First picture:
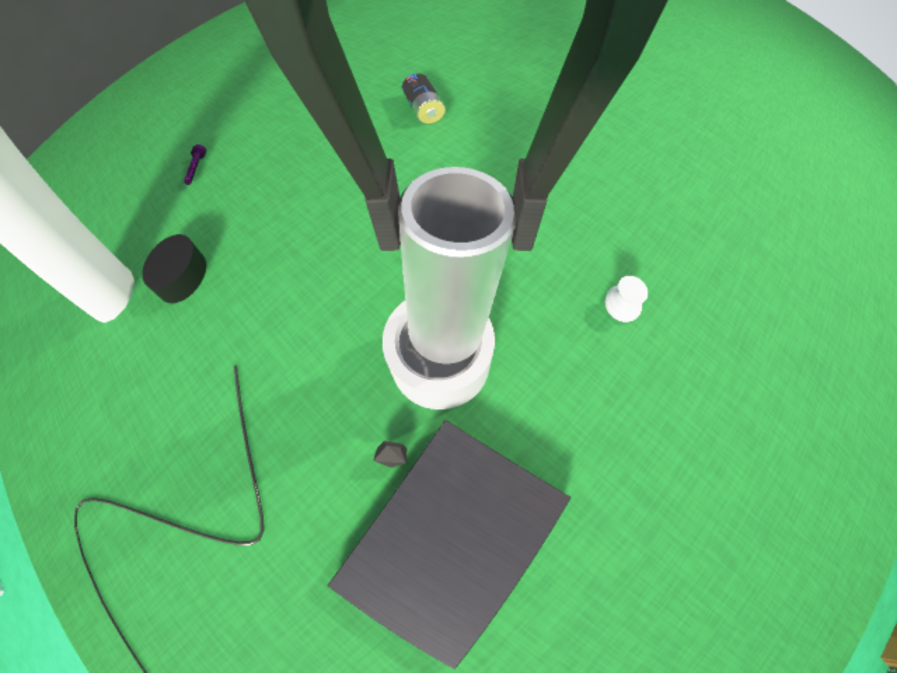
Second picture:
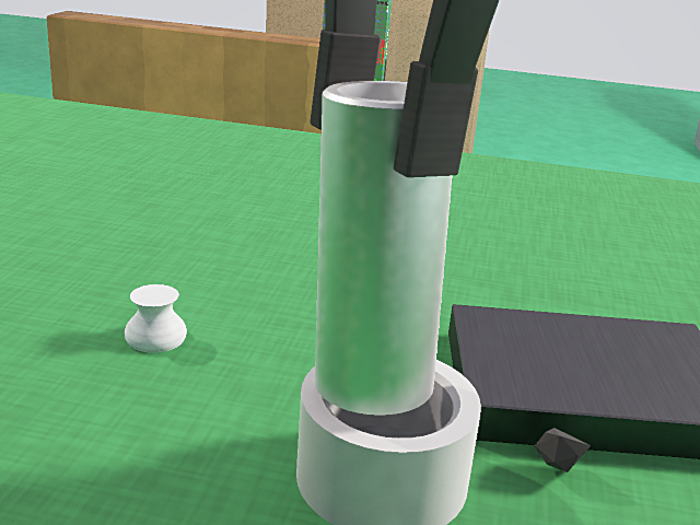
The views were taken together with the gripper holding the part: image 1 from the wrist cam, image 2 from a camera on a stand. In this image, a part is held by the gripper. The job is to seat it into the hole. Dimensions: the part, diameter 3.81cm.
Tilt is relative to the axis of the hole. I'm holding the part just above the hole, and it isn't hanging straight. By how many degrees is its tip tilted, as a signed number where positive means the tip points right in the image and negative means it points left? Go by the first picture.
-3.6°

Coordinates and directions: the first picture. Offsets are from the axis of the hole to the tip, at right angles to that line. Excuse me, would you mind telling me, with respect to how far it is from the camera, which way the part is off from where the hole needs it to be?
Too far from the camera

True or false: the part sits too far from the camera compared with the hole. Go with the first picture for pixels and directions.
True

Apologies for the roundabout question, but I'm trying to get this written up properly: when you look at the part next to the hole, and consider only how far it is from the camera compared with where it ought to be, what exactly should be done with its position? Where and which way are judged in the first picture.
Move it closer to the camera

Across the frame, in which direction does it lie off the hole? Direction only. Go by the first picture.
right

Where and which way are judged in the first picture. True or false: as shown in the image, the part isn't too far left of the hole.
True

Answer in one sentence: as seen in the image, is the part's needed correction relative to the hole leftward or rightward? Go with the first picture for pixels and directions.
Its needed correction is leftward.
